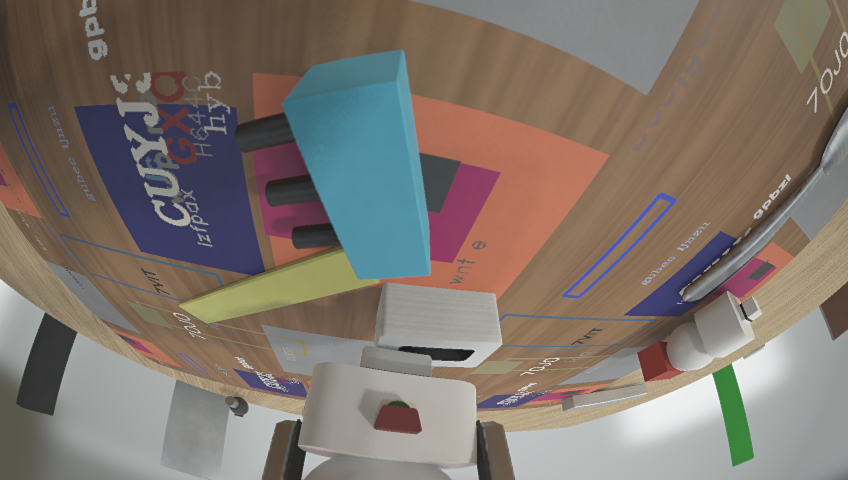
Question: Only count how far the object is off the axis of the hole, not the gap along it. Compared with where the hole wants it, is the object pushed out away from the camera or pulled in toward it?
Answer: Pulled in
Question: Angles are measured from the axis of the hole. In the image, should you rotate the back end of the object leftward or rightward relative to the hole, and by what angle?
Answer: Rightward, 3.3°
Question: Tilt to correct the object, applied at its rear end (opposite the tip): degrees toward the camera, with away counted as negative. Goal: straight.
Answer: -5.1°
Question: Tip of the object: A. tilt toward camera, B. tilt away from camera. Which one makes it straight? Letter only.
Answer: A
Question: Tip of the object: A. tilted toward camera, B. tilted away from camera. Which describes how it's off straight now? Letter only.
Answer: B
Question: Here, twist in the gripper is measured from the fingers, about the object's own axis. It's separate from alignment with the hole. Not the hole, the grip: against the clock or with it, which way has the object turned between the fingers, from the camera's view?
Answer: with
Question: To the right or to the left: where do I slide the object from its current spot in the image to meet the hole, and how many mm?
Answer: To the right, 10.8 mm
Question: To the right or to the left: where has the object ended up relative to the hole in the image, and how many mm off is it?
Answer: To the left, 10.8 mm
